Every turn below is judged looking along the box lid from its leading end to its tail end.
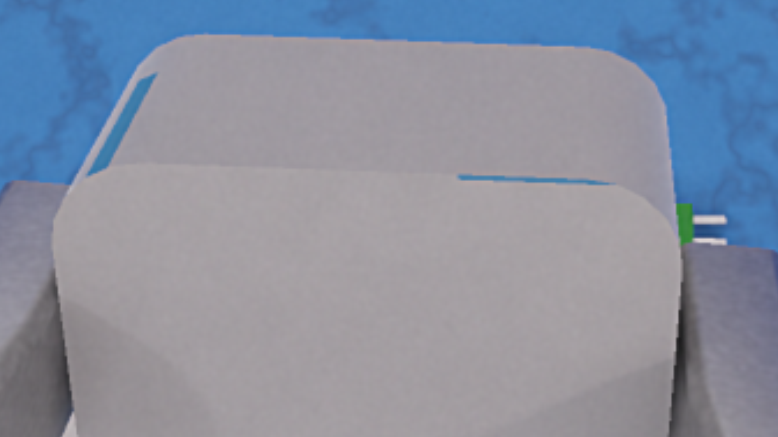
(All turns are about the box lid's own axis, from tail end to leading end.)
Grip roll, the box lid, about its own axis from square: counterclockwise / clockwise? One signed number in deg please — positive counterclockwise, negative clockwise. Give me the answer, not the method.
-4
